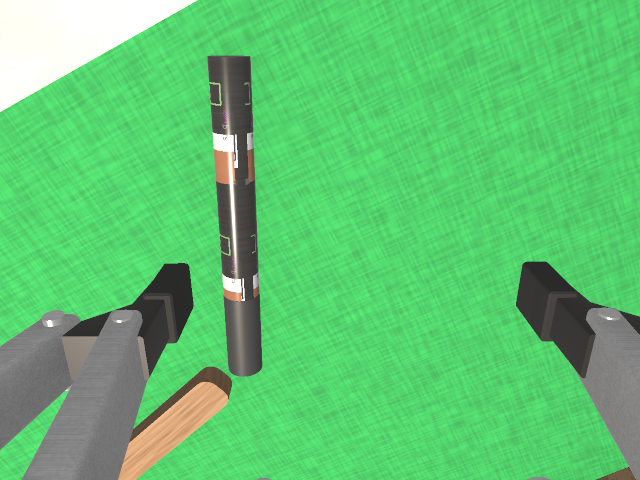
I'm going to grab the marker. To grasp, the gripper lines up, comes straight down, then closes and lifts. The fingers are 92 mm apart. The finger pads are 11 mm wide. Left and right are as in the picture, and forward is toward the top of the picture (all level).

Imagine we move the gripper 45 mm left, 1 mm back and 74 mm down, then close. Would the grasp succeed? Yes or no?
Yes
